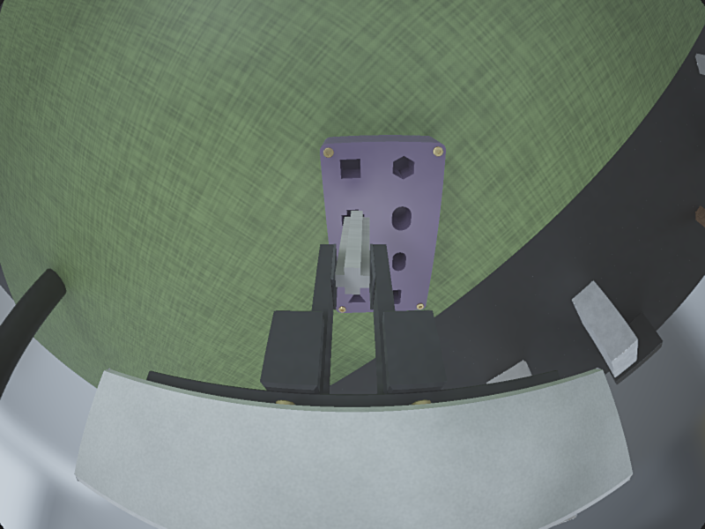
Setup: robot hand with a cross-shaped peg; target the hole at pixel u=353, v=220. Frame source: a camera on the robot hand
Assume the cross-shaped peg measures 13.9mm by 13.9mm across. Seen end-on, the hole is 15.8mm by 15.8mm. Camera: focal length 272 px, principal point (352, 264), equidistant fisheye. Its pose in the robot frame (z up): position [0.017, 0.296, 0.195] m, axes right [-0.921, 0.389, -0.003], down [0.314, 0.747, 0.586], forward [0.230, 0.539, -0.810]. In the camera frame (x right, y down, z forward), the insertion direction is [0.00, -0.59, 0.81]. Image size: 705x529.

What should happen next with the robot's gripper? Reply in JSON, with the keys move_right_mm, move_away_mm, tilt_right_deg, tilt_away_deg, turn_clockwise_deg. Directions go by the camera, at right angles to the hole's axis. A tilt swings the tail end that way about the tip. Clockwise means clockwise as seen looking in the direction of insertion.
{"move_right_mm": -2.4, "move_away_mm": 14.1, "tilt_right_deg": 3, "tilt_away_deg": 0, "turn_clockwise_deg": -2}
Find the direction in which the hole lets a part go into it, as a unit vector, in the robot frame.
[0.00, 0.00, -1.00]
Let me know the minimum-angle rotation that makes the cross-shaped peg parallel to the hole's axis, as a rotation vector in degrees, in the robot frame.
[-1, -3, 0]
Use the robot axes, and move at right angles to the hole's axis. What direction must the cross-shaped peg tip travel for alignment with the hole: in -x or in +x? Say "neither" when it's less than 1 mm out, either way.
+x
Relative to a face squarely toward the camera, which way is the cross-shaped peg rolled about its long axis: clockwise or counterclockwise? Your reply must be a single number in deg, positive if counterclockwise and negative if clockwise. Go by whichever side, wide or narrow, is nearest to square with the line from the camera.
4
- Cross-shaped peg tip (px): (357, 221)
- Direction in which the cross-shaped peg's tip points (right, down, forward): [0.05, -0.59, 0.81]
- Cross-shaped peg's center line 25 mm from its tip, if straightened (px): (357, 245)
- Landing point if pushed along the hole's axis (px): (356, 201)
